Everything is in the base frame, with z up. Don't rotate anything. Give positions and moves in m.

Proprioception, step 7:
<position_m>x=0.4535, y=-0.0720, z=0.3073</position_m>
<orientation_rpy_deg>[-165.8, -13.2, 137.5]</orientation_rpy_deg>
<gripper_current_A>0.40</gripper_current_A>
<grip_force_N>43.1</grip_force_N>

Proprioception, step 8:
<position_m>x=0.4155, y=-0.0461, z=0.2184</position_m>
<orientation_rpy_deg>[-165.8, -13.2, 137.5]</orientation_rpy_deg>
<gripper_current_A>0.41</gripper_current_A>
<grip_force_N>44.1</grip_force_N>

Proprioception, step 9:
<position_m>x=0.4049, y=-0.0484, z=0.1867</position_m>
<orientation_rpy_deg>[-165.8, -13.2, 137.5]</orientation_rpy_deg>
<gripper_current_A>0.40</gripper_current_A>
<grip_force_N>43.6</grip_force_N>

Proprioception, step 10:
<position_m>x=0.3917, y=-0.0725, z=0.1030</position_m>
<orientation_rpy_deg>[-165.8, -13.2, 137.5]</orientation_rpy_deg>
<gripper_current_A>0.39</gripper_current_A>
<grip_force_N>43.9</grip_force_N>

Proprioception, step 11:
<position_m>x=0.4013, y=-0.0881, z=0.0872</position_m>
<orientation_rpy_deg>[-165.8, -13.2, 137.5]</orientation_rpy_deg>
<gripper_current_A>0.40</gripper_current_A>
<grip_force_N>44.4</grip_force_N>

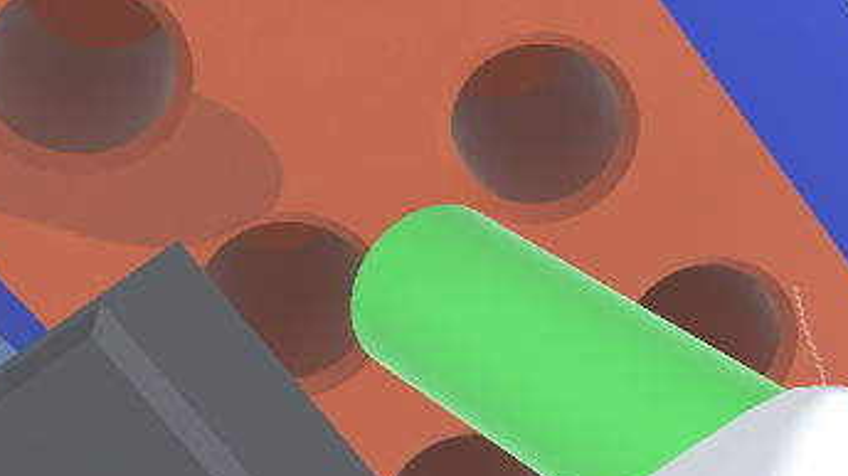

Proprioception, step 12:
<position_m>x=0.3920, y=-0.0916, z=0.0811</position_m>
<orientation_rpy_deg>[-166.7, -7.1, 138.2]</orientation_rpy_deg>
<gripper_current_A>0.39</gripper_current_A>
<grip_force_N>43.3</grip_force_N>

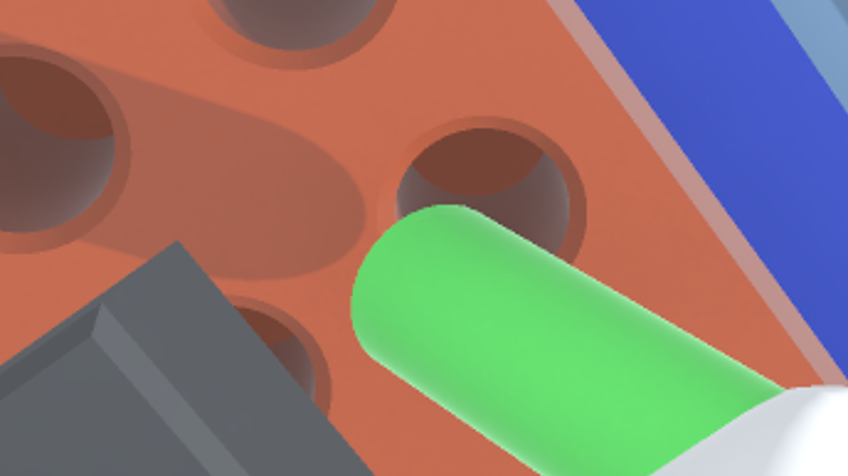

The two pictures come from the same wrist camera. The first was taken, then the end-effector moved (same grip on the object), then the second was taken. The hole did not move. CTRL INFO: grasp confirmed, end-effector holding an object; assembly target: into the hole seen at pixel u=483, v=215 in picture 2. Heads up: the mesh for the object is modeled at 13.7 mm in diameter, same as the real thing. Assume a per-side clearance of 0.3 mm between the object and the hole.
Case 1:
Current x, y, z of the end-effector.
x=0.3920, y=-0.0916, z=0.0811
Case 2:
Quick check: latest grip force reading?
43.3 N
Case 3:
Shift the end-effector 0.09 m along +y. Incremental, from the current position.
x=0.0000, y=0.0900, z=0.0000
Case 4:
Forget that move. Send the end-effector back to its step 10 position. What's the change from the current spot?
x=-0.0003, y=0.0191, z=0.0219
